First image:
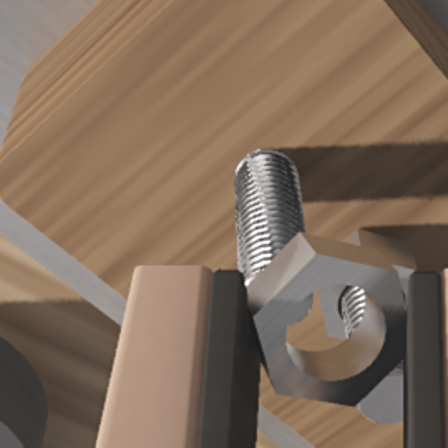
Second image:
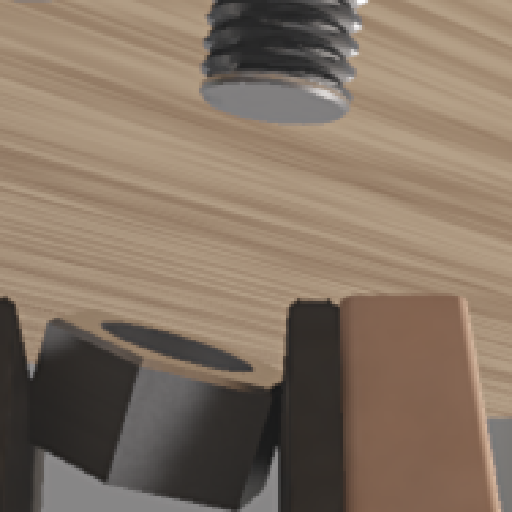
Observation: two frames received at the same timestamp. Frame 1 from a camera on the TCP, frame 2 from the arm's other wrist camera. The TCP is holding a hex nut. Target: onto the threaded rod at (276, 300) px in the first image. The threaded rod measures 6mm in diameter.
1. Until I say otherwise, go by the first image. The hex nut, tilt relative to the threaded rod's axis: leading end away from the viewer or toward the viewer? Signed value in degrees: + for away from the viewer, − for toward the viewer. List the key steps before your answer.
Leading end at (318, 306)
10 mm back along its center line: (356, 363)
If it were straight, that would be at (330, 402)
The difference has a component of 31.4 px toward the viewer
At about 12.55 px/mm, that's 31.4 / 12.55 = 2.5 mm
Its back end leans asin(2.5 / 10) = 14° that way, so its leading end points away from the viewer
Final answer: 14
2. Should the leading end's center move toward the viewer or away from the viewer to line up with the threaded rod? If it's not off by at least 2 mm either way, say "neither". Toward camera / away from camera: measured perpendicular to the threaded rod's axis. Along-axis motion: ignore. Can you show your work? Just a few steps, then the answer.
The first image: leading end at (318, 306), threaded rod at (276, 300)
The second image: leading end at (177, 346), threaded rod at (273, 104)
Let g be the gap along the axis, d the offset away from the first image's camera, and s the offset to the right in the first image
s ≈ 2.9 mm
In the first image it looks 0.6 mm out along the axis: 0.58 g + 0.81 d - 0.02 s = 0.6
In the second image it looks 10.0 mm out along the axis: 0.97 g - 0.26 d + 0.01 s = 10.0
Solving: g = 8.8 mm, d = -5.5 mm
Final answer: away
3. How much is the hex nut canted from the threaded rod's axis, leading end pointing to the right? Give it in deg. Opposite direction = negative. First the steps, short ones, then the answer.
Leading end at (318, 306)
10 mm back along its center line: (356, 363)
If it were straight, that would be at (330, 402)
The difference has a component of 29.0 px to the right
At about 16.48 px/mm, that's 29.0 / 16.48 = 1.8 mm
Its back end leans asin(1.8 / 10) = 10° that way, so its leading end points to the left
Final answer: -10
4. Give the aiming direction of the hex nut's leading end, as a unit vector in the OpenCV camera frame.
[-0.28, -0.44, 0.86]
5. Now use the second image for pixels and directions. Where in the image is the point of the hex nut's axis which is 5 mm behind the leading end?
(144, 461)
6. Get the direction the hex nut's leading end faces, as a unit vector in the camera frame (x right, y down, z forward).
[0.29, -0.92, -0.25]
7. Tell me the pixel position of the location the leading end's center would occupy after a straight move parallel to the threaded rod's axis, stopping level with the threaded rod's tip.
(204, 132)
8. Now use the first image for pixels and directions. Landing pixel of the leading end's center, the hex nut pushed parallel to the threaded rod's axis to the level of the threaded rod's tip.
(308, 236)
